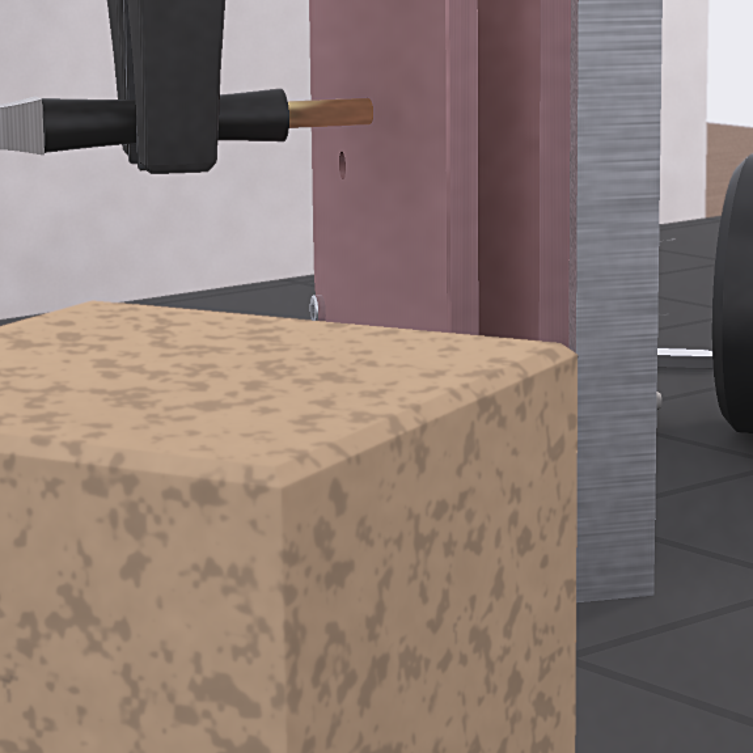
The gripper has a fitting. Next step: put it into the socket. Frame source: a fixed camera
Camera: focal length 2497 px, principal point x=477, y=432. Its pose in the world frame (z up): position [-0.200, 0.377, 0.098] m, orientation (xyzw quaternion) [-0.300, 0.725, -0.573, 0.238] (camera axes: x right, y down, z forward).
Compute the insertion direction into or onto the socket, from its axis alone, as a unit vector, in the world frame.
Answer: [-0.47, -0.88, 0.00]
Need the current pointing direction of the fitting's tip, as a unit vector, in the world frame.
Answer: [-0.42, -0.91, 0.00]
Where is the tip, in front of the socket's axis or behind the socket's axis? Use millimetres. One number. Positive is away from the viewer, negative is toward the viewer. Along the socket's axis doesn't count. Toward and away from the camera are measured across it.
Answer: -28.1
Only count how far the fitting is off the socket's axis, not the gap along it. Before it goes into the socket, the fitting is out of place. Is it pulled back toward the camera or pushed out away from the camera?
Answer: Pulled back
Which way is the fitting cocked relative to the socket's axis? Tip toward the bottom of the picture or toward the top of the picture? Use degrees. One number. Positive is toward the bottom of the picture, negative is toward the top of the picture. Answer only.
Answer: -1
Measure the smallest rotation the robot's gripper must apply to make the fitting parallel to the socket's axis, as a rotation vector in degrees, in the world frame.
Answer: [0, 0, -3]
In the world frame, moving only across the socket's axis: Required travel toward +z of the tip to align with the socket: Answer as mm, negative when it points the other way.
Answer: -10.7
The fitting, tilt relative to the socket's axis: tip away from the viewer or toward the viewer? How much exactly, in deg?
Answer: away, 3 degrees
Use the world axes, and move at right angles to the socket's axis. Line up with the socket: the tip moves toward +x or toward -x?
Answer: +x
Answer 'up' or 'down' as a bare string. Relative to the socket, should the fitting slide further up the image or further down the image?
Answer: down
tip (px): x=369, y=111
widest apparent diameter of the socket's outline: 28 px
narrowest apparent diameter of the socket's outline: 7 px
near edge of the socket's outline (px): x=345, y=165
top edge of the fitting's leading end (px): x=368, y=97
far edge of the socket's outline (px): x=338, y=165
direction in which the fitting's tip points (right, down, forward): [0.94, -0.08, 0.34]
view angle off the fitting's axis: 72 degrees
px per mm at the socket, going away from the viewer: 1.6
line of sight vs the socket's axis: 76 degrees
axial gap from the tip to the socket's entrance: 2.8 mm
